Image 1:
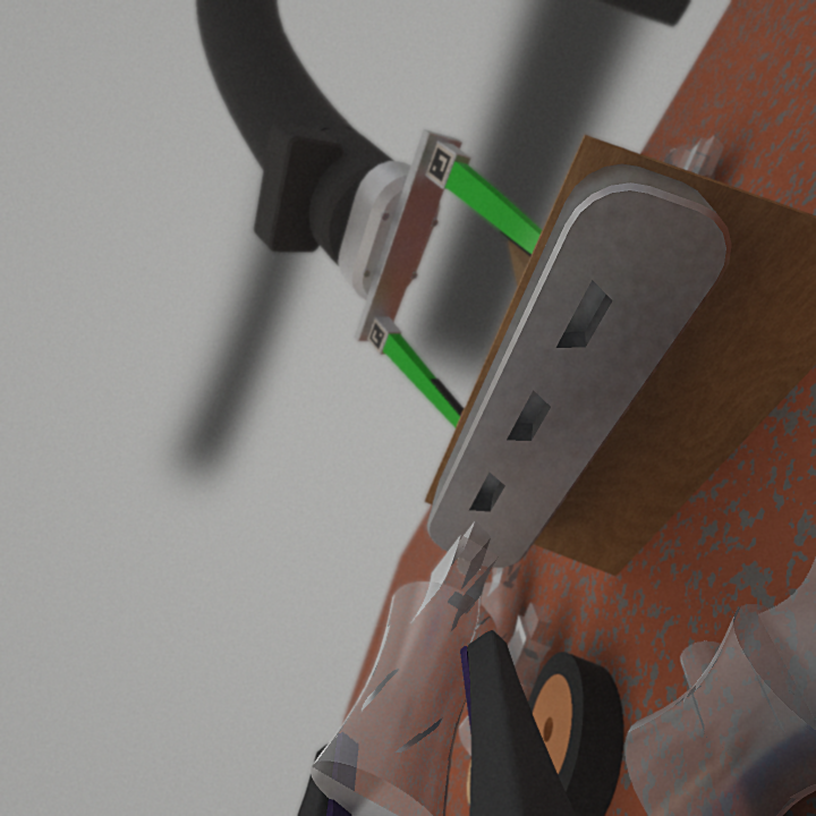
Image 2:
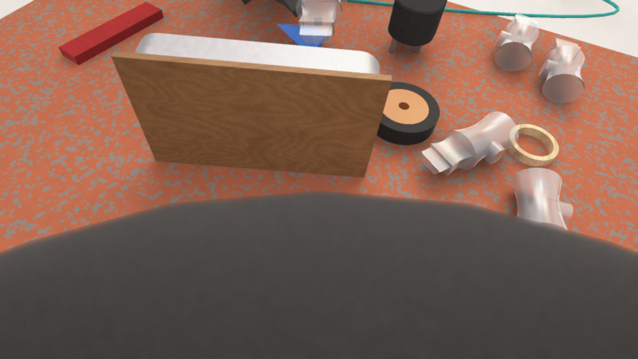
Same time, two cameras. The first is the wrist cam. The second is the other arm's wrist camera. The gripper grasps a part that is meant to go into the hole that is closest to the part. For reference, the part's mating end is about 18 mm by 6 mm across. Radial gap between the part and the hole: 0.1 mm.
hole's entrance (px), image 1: (488, 495)
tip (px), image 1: (471, 541)
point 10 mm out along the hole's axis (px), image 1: (484, 519)
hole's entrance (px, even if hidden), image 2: (316, 67)
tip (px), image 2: (315, 39)
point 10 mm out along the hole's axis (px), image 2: (317, 56)
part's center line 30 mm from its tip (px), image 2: (319, 4)
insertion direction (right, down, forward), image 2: [-0.04, 0.81, -0.59]
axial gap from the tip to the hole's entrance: 21.2 mm
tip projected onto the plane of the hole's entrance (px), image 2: (313, 63)
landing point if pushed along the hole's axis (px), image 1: (482, 488)
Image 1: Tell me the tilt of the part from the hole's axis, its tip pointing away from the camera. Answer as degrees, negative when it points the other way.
0
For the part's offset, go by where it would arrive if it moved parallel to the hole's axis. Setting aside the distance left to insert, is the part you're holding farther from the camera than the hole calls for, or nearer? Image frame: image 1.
Nearer
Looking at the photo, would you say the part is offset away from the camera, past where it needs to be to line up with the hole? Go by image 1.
No
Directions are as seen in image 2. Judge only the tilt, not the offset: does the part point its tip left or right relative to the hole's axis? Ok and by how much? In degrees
left, 2°
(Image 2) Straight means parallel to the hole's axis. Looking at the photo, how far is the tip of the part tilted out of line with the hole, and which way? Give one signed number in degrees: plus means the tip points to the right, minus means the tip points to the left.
-2°
